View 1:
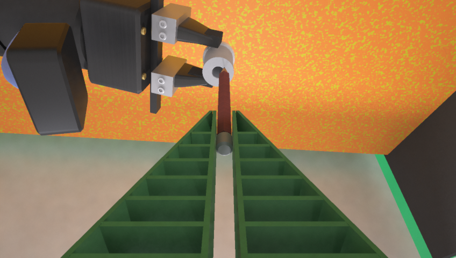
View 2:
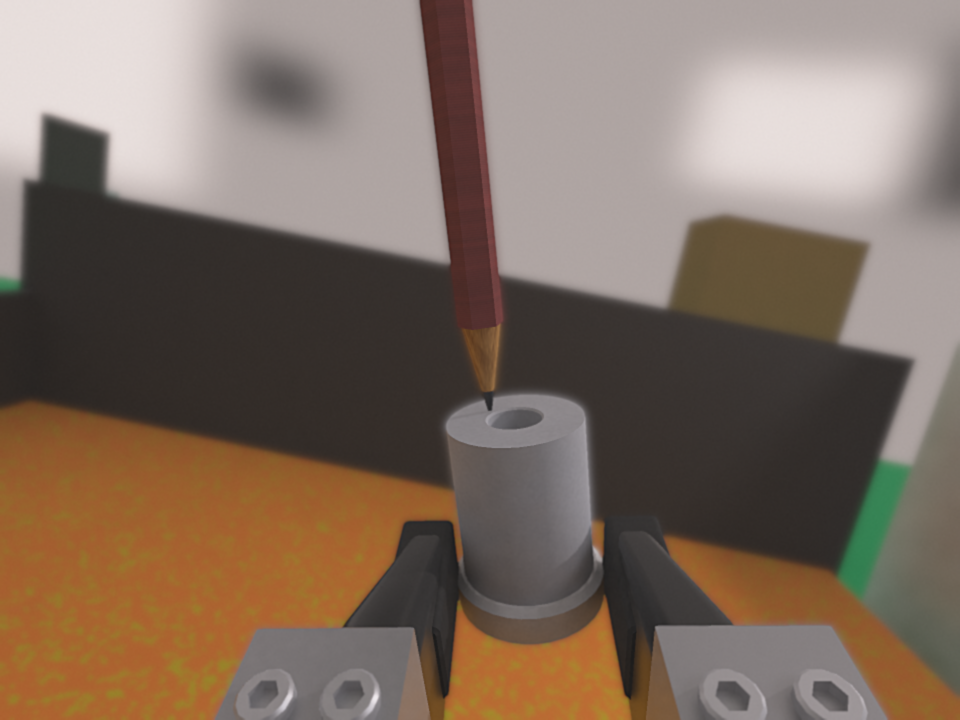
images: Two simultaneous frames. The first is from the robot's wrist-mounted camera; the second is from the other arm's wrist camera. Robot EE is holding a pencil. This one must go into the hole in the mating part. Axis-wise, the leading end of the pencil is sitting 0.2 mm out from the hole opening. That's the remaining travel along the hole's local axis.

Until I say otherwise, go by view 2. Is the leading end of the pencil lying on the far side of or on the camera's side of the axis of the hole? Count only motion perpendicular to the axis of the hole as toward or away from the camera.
Far side
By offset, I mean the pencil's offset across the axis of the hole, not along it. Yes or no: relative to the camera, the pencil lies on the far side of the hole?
Yes
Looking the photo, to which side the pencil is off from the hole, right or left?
Left
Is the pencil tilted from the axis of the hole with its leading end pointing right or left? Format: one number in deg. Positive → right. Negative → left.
0
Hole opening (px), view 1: (218,72)
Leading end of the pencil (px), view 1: (224,67)
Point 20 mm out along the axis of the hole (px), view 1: (217,84)
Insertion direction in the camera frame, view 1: [0.00, -0.55, 0.83]
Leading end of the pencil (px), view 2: (490,410)
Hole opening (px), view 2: (514,417)
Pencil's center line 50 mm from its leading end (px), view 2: (453,70)
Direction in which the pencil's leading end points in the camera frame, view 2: [0.11, 0.96, 0.27]
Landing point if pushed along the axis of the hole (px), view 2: (490,411)
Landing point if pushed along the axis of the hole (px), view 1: (224,67)
